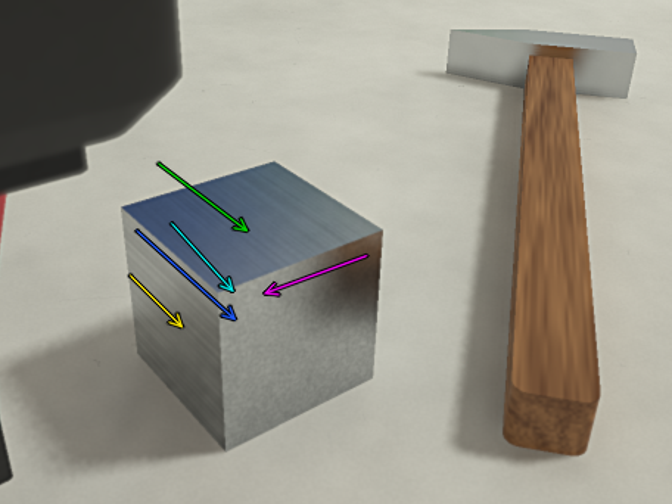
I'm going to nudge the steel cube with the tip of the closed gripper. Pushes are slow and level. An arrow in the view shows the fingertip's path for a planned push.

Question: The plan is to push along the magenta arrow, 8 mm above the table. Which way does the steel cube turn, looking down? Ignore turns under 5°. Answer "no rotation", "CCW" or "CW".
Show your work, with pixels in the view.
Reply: The push goes from (366, 255) to (265, 293).
In the view, it goes mostly left.
The center of mass is at (251, 295). Projected to the push's height, it's at (253, 342).
The push's line passes above the center of mass.
Pushing left, above the center of mass, turns it counterclockwise.
Answer: CCW
